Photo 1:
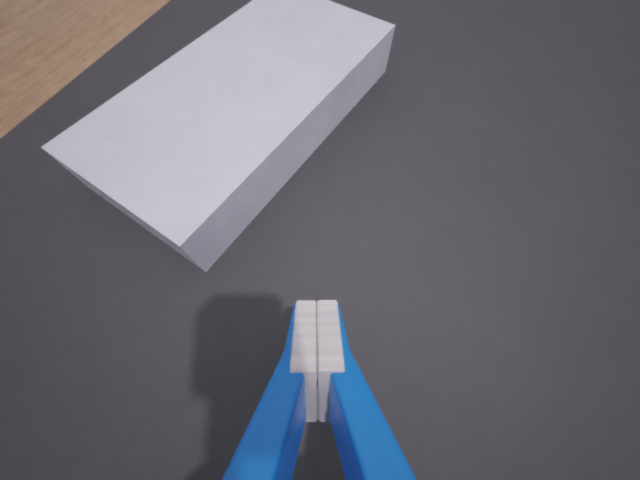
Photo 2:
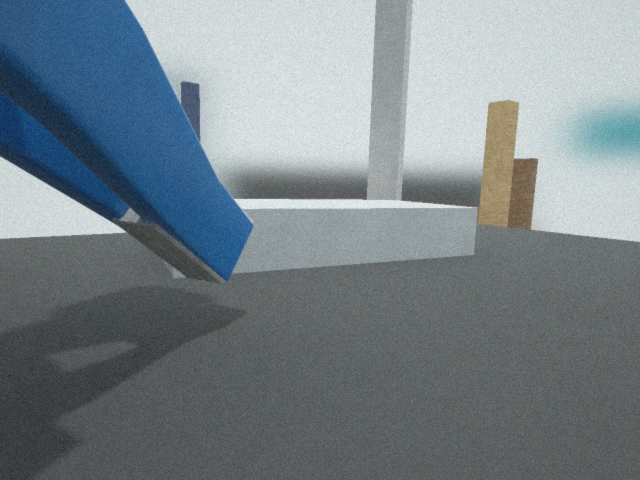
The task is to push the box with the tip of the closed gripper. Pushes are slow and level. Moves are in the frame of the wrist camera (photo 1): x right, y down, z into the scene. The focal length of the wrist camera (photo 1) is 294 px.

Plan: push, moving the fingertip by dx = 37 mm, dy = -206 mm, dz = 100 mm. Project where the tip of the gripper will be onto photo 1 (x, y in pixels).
(365, 28)

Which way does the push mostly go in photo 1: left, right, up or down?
up

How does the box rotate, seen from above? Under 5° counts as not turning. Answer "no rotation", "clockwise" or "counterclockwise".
counterclockwise
